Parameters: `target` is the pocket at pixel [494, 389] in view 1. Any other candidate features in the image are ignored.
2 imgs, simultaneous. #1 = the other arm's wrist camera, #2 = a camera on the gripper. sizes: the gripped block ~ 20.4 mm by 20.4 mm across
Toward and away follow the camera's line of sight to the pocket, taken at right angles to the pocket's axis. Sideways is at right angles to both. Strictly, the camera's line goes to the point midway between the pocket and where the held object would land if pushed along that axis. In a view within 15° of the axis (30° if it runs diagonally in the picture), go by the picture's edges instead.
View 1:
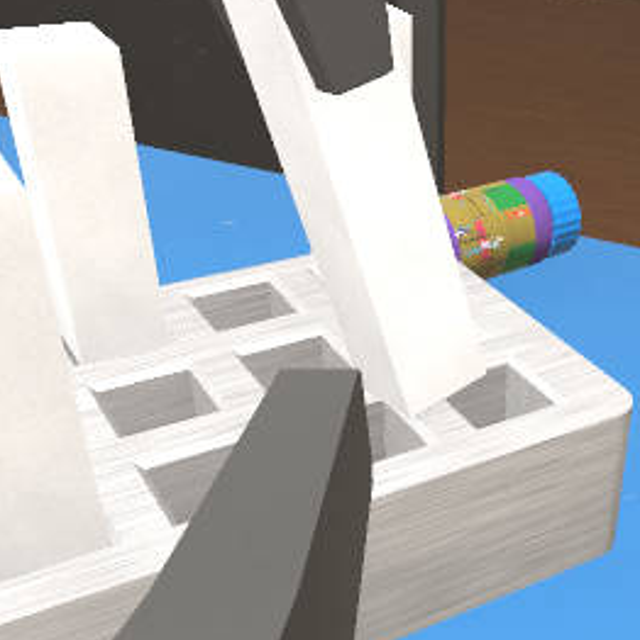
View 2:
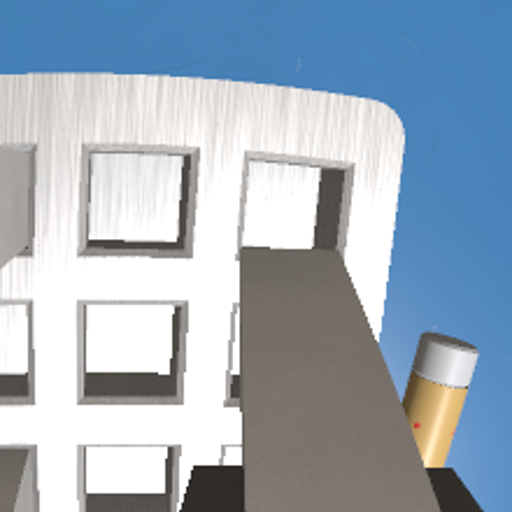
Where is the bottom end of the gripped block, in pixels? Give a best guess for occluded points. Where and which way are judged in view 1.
(423, 383)

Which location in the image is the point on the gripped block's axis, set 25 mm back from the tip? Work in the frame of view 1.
(392, 282)

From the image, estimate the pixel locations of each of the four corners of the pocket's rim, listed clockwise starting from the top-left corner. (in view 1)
(431, 379), (507, 357), (557, 399), (478, 424)

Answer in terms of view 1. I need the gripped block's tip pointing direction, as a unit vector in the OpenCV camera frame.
[0.21, 0.78, 0.59]

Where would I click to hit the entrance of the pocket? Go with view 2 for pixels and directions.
(295, 210)

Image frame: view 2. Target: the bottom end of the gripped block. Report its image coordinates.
(287, 293)

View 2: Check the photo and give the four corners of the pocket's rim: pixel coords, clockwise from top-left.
(251, 158), (347, 169), (337, 262), (243, 254)

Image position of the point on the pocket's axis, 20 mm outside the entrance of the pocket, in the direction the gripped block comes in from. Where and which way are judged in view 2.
(321, 217)

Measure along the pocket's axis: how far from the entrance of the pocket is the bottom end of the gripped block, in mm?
6.0 mm

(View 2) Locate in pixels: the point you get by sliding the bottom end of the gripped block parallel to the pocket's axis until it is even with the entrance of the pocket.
(281, 288)

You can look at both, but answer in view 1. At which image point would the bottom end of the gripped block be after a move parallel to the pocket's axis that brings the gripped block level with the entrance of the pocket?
(424, 406)

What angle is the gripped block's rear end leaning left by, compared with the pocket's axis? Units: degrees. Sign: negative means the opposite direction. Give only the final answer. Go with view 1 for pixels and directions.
14.8

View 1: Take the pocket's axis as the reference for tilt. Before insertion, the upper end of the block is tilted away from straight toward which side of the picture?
Left

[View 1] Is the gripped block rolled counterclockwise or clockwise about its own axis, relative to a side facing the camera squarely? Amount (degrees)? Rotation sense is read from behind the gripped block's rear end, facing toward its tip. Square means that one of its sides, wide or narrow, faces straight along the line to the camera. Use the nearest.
25.6° counterclockwise

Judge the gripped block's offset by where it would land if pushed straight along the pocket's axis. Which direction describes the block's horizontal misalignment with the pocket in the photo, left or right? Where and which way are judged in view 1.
Left

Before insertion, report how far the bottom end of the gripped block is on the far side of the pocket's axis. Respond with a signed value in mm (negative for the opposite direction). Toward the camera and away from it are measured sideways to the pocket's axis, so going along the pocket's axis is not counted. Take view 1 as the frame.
-7.8

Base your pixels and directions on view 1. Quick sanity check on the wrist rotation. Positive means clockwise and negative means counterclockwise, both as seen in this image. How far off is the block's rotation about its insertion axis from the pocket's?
-5.5°

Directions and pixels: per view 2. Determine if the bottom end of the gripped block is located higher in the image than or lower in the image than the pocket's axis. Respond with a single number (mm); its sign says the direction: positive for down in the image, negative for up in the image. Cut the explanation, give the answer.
16.9

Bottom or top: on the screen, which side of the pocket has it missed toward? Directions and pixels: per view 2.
bottom
